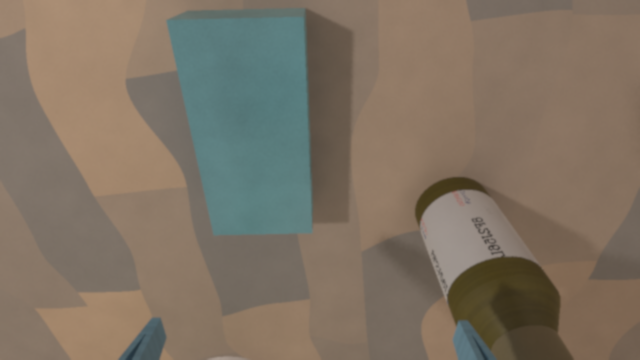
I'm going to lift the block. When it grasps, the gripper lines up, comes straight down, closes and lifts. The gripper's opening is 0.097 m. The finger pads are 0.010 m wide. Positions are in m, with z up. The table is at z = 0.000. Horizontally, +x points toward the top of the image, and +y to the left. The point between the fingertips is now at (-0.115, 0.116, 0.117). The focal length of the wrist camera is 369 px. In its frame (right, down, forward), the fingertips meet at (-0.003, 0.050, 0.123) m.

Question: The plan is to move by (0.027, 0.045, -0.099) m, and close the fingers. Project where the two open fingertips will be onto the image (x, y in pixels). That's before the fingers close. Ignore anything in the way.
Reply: (132, 129) and (318, 133)

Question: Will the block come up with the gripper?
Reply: Yes
